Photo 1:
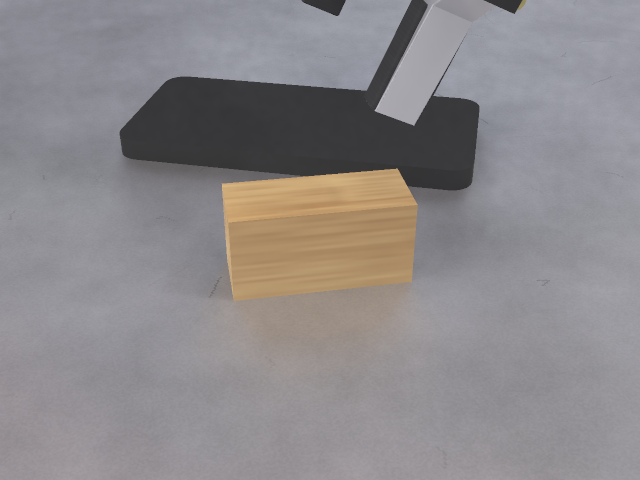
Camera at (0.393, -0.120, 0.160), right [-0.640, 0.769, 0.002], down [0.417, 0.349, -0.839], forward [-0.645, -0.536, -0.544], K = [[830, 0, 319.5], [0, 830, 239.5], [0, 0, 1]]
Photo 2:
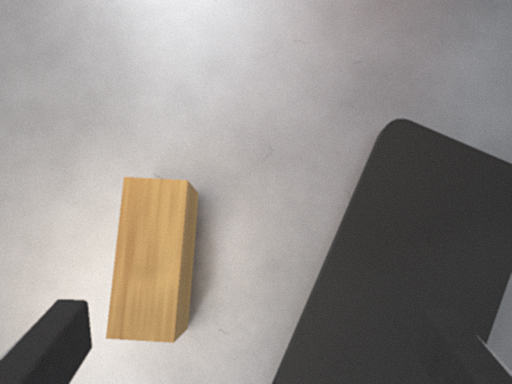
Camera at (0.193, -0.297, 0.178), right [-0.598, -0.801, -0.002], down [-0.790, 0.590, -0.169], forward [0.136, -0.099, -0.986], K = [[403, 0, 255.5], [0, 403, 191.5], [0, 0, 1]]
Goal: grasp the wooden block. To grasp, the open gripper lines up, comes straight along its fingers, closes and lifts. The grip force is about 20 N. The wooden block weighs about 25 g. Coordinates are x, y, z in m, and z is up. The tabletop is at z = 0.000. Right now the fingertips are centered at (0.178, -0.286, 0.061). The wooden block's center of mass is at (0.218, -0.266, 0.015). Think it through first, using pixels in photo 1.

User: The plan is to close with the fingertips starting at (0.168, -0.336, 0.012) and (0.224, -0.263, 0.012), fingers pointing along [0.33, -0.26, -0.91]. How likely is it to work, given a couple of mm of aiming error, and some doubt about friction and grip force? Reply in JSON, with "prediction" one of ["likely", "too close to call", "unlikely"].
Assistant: Open fingertips: (266, 130) and (310, 252)
Their height above the table: 0.012 m
Way in: a finger hits the wooden block at (362, 202).
Answer: {"prediction": "unlikely"}
